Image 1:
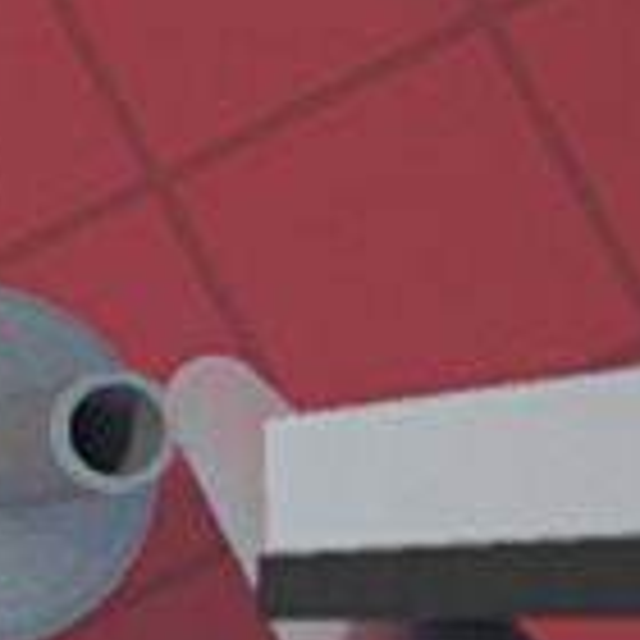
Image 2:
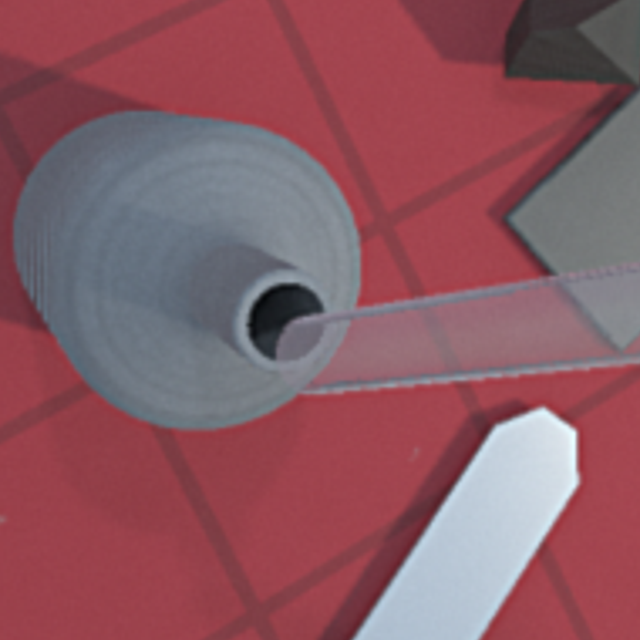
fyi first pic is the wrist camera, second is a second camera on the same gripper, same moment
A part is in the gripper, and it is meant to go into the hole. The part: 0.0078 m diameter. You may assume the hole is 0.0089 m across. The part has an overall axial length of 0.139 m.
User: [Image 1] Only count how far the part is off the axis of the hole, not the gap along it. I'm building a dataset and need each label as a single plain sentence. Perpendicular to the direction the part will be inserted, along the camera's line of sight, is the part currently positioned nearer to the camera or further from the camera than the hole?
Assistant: It is positioned further from the camera.
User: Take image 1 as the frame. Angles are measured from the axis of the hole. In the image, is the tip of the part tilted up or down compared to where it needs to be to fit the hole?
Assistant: up
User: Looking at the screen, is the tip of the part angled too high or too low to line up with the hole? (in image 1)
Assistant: Too high
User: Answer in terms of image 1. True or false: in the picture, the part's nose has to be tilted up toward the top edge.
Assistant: False
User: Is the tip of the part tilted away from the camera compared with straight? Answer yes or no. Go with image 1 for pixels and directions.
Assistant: yes
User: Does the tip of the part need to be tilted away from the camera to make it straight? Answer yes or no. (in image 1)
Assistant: no
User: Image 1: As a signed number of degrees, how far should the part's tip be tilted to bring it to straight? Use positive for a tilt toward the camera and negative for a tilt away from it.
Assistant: +20°
